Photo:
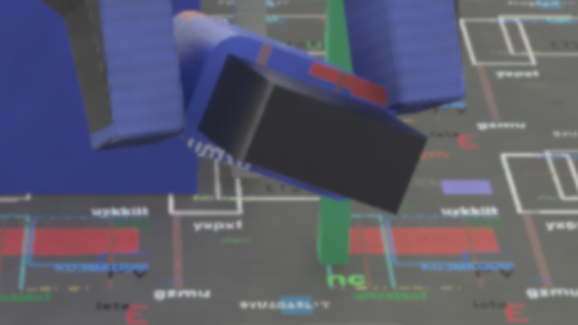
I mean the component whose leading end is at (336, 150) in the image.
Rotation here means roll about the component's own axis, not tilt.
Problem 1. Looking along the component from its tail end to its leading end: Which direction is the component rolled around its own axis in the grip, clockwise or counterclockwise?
counterclockwise

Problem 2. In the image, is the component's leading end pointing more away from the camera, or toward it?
toward

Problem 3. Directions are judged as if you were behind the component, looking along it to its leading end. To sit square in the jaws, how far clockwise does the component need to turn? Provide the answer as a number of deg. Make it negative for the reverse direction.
26

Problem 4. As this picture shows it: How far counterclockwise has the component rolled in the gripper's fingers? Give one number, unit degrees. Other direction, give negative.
-26

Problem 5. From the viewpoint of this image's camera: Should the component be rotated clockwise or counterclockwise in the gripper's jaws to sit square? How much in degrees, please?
counterclockwise, 26°
